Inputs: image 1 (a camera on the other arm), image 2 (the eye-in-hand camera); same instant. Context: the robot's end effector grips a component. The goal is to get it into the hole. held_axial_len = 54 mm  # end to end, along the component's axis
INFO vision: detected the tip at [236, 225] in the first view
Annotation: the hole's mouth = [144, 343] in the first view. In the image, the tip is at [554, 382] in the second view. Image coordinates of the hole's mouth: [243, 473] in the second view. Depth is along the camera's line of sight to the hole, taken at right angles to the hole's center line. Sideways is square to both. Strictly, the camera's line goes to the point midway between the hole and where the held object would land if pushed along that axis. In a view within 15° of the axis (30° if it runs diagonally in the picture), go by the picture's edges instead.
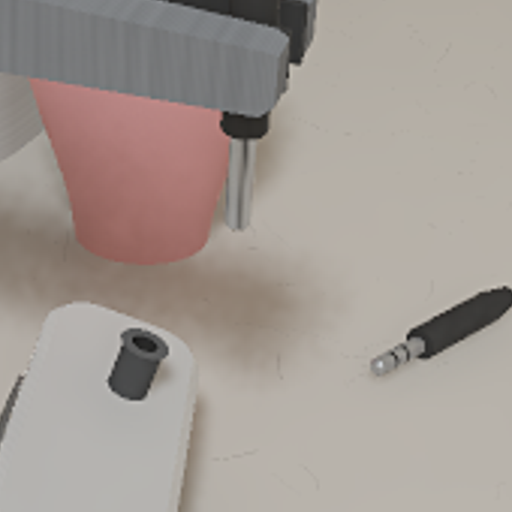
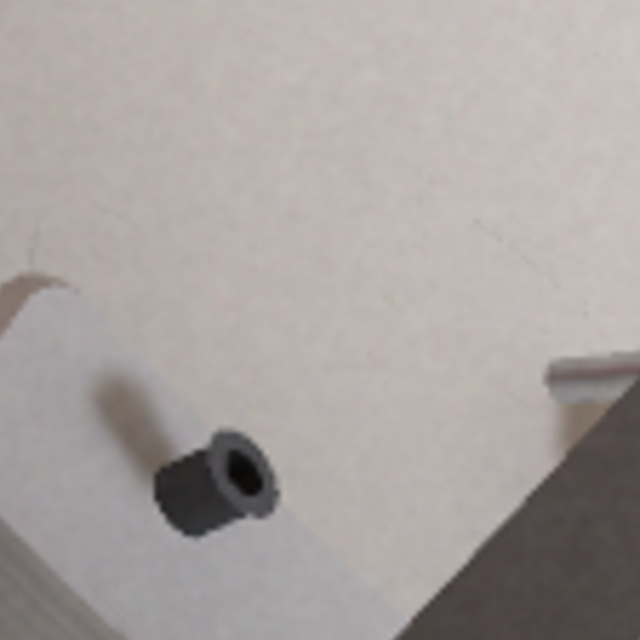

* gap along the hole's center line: 29.9 mm
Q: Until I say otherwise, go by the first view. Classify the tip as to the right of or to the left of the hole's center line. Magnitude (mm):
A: 6.3 mm right
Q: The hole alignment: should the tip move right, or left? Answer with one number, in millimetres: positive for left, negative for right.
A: +6.3
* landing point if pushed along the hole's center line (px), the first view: [172, 381]
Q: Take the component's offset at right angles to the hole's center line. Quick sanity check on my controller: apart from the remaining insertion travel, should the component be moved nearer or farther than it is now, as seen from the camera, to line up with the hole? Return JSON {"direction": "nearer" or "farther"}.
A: {"direction": "farther"}
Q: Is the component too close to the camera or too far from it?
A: Too close
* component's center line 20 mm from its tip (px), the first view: [245, 115]
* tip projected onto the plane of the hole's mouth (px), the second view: [319, 494]
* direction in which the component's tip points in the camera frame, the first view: [-0.02, 0.86, 0.51]
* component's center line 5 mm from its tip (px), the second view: [601, 378]
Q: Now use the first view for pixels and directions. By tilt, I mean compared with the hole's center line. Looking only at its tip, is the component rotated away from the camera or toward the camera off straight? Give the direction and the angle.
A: Away from the camera, 12°
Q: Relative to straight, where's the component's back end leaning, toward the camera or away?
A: It's leaning toward the camera.
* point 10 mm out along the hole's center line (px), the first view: [165, 294]
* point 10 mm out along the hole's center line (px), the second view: [317, 439]
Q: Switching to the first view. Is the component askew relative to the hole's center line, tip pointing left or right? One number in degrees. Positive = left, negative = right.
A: -14
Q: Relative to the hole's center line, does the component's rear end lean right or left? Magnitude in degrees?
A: 14° left
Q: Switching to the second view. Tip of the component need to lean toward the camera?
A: Yes
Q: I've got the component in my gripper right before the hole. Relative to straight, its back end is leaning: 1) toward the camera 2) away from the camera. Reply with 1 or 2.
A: 1
